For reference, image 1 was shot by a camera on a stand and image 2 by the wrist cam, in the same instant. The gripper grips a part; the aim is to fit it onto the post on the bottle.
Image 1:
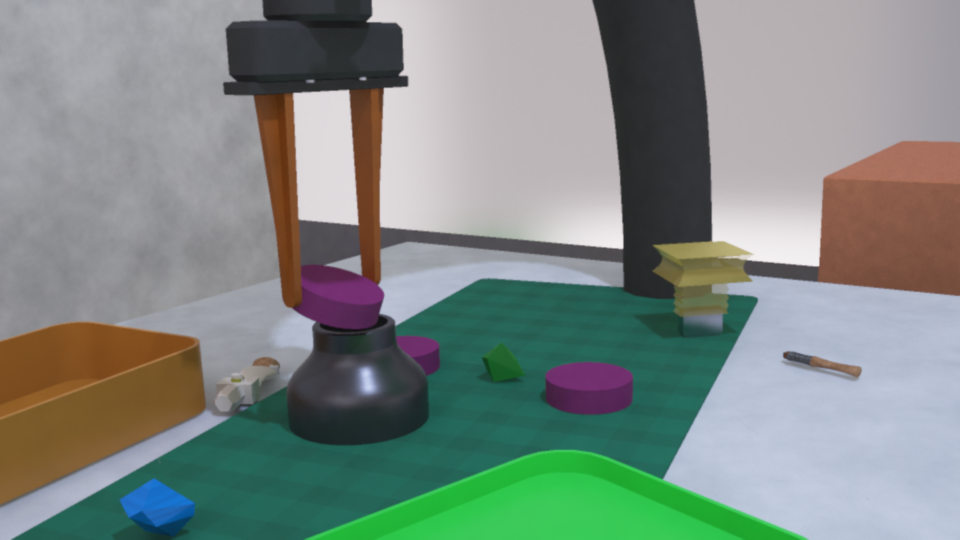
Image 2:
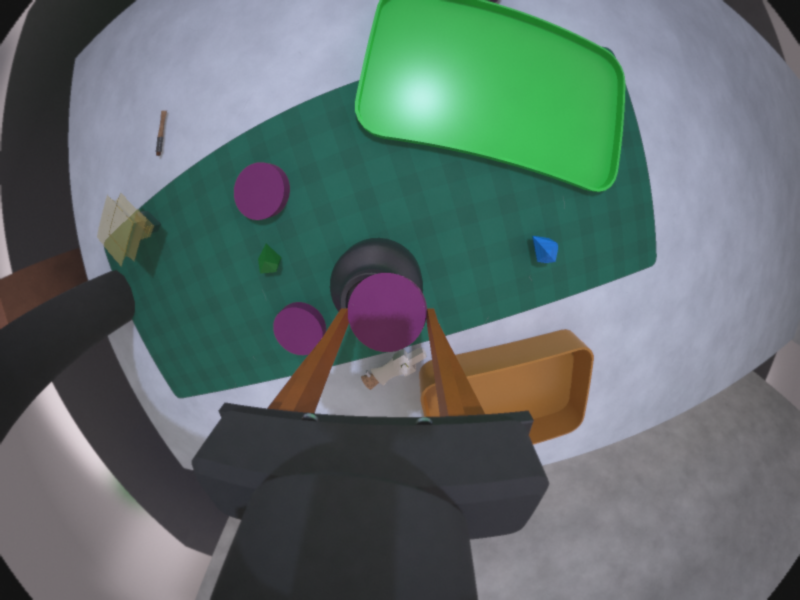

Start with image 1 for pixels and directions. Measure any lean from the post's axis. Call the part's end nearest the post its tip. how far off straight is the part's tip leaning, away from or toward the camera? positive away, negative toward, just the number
+8°
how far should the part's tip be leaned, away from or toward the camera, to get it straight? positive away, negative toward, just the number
-8°
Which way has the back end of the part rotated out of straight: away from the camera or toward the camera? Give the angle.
Toward the camera, 8°
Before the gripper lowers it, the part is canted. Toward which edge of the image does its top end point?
Right
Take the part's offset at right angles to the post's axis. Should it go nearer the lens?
No
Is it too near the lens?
Yes
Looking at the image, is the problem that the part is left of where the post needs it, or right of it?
It's left of it.
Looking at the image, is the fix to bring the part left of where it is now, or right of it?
The fix is to bring it right.
